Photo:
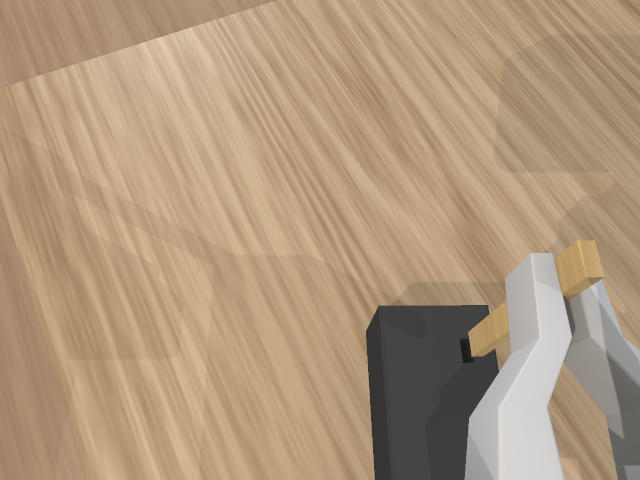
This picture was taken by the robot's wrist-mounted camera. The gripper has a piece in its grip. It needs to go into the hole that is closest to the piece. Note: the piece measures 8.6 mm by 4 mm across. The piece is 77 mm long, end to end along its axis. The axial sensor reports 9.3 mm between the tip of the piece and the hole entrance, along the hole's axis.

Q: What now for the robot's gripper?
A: It's lined up and straight, so slide it straight in.

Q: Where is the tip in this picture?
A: (475, 344)

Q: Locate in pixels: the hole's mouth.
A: (467, 350)

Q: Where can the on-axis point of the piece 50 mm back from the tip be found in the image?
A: (536, 298)

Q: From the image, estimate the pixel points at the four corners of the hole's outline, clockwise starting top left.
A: (460, 338), (471, 338), (474, 362), (463, 362)

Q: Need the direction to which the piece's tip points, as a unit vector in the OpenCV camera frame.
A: [-0.05, 0.42, 0.91]

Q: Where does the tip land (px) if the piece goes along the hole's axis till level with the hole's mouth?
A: (467, 350)
